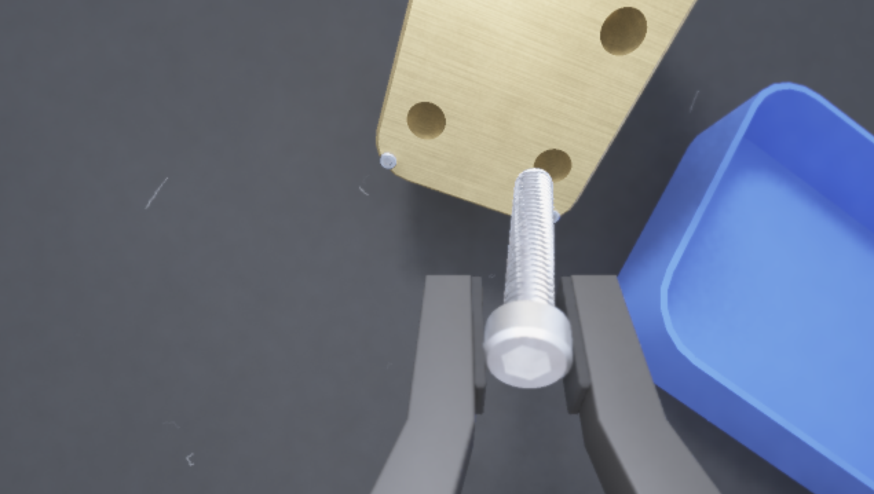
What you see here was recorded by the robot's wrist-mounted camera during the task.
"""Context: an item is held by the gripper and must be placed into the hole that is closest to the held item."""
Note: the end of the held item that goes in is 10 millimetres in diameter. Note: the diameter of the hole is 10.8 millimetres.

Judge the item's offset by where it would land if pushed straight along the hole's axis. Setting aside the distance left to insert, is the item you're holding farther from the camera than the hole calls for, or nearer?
Nearer

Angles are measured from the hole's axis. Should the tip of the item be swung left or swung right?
It should be swung left.

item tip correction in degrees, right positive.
-3

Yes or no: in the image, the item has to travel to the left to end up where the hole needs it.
No
